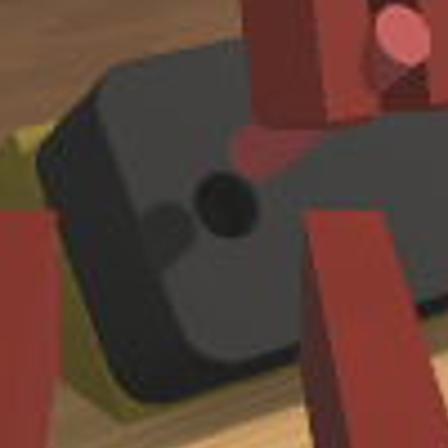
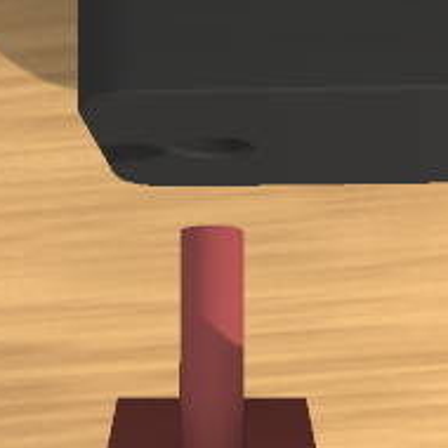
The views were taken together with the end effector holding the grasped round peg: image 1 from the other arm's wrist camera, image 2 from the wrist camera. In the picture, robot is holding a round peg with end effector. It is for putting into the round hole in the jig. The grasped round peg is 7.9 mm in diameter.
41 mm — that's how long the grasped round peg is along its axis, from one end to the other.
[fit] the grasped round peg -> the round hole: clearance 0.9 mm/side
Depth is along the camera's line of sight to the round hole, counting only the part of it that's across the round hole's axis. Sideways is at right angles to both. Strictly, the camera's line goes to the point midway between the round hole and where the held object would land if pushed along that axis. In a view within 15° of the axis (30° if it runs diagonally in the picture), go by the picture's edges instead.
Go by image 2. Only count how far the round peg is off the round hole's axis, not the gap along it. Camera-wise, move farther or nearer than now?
Farther
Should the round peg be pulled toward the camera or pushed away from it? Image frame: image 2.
pushed
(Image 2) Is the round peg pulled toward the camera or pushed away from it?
pulled
